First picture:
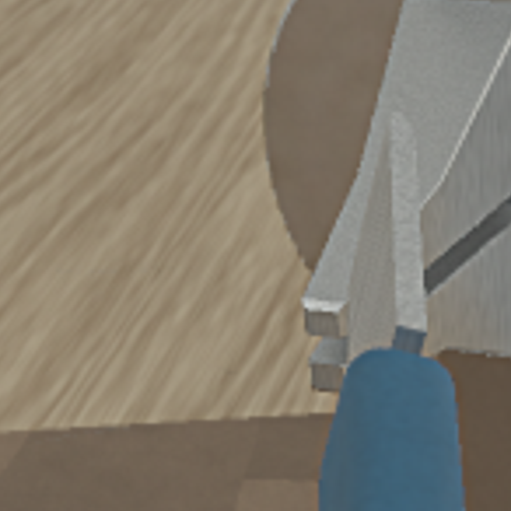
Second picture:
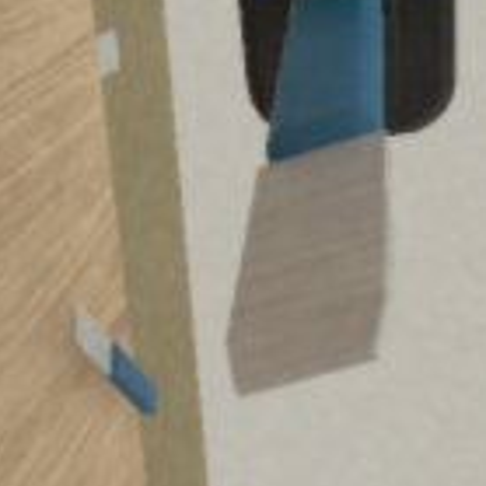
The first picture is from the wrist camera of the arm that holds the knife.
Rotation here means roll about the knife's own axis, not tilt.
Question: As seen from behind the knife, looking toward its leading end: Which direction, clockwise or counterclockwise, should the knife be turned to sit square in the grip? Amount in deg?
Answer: Counterclockwise, 15.7°

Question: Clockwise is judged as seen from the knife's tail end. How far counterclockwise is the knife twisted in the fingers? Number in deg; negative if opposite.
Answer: -15.7

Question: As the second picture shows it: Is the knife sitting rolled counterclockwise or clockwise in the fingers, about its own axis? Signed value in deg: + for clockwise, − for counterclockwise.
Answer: -15.7

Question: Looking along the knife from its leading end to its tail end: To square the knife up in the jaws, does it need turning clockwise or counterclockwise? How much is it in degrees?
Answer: Clockwise, 15.7°
